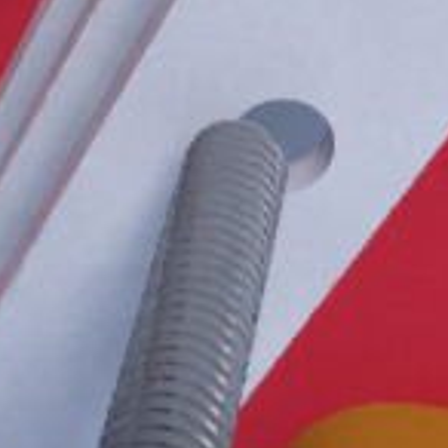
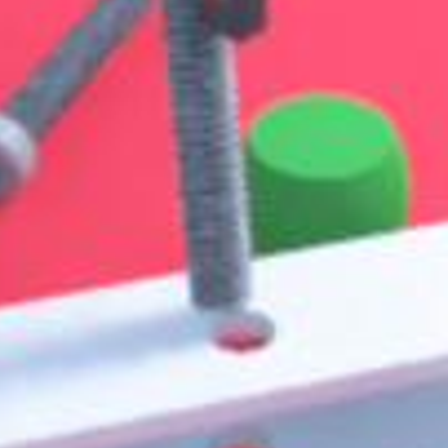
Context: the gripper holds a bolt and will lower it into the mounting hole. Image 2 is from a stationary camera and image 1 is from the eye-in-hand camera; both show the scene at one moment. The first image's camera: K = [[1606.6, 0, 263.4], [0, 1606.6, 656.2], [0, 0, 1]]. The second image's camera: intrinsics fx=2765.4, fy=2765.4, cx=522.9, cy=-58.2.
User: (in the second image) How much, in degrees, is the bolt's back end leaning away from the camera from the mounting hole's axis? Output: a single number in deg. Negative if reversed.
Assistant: 11
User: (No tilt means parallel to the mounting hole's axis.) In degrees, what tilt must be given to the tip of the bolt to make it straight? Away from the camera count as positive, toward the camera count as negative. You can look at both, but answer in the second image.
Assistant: +11°
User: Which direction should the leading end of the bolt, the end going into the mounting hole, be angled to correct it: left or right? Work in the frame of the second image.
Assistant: left
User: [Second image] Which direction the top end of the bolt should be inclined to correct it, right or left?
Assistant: It should be inclined to the right.
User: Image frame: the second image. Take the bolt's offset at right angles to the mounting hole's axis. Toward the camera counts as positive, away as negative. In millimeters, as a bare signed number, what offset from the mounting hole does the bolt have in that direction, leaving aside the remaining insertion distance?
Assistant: -4
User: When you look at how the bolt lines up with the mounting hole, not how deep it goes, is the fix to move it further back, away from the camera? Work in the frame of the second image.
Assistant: No
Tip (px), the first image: (236, 165)
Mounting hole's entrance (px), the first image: (280, 148)
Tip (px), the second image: (222, 299)
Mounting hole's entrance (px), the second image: (241, 331)
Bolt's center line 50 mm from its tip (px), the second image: (196, 37)
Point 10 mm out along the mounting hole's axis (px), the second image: (241, 286)
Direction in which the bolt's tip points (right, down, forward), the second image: [0.05, 0.94, 0.35]
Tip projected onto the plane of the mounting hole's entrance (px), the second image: (222, 316)
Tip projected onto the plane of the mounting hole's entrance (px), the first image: (234, 144)
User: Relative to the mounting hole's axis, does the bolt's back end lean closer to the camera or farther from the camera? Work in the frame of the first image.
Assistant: Closer
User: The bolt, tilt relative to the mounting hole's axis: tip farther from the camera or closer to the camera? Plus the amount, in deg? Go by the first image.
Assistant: Farther, 6 degrees
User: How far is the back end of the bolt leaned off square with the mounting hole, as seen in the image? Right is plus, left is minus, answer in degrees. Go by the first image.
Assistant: -11°
